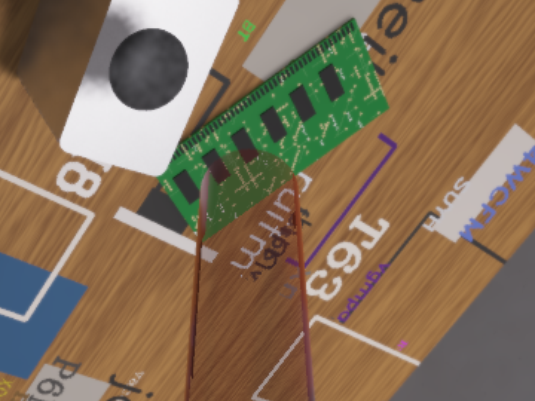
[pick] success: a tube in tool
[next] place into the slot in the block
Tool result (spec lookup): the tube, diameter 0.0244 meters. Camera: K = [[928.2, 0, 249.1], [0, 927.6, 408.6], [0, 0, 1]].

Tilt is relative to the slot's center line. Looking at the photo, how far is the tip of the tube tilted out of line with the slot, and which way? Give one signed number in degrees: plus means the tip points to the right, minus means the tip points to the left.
24°
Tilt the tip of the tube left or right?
Left
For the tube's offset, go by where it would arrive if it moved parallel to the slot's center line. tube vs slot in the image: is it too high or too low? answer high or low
low
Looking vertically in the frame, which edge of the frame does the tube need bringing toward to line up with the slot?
The top edge
